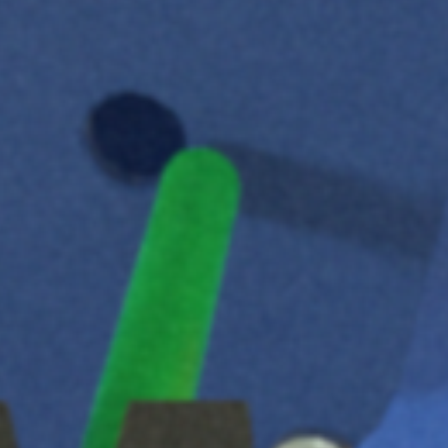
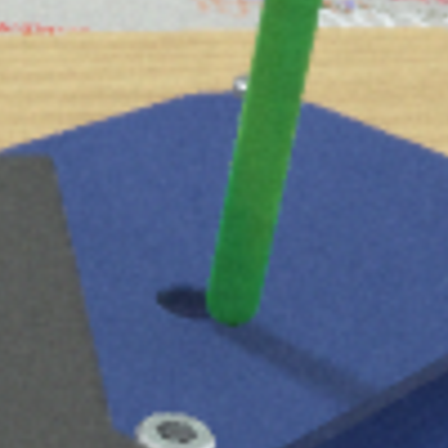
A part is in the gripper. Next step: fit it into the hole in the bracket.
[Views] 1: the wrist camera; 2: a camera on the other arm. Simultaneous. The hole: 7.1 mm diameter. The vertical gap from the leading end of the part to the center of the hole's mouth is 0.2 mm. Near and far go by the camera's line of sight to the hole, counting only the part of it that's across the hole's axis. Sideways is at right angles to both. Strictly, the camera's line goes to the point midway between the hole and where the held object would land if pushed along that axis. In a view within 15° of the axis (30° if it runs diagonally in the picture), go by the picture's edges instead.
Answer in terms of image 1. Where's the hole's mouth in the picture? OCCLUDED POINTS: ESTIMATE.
(135, 144)
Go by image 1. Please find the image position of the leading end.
(205, 170)
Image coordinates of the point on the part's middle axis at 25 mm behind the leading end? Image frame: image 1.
(155, 362)
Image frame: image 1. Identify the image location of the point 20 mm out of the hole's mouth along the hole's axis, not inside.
(85, 289)
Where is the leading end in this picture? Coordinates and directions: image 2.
(228, 322)
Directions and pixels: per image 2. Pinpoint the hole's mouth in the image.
(193, 302)
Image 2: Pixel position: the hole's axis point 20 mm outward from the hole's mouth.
(228, 117)
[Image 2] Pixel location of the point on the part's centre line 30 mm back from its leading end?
(286, 33)
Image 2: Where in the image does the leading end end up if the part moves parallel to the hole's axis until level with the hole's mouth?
(228, 323)
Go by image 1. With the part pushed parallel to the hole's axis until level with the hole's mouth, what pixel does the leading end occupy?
(205, 169)
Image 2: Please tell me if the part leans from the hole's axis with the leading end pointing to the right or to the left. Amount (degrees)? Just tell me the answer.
0°
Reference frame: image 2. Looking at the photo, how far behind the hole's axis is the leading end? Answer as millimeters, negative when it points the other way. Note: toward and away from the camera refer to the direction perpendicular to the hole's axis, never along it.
-3.4
